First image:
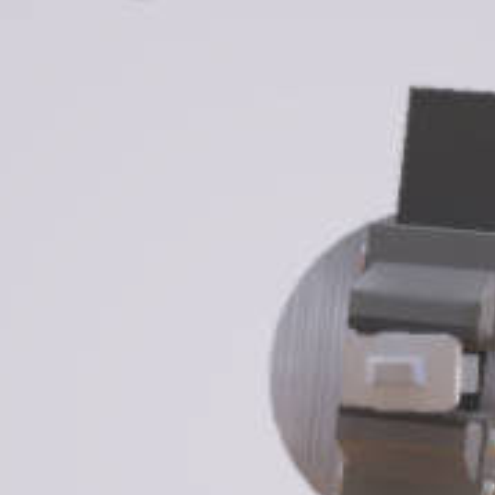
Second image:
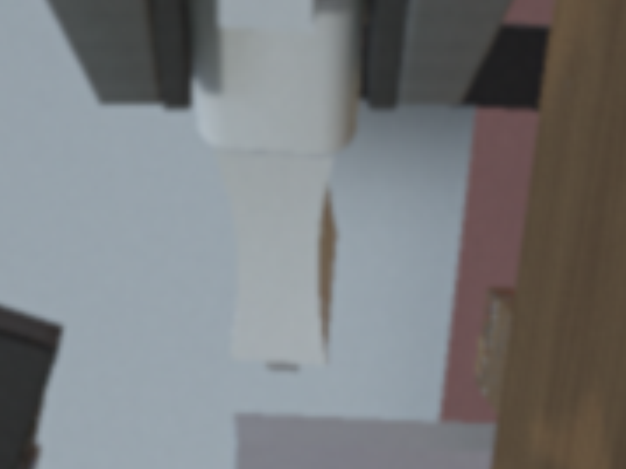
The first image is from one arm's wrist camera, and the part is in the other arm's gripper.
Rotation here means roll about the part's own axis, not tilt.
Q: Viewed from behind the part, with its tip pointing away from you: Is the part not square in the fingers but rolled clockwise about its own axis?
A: yes
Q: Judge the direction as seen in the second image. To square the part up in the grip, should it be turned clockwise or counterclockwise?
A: counterclockwise
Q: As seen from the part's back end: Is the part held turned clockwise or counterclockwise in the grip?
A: clockwise
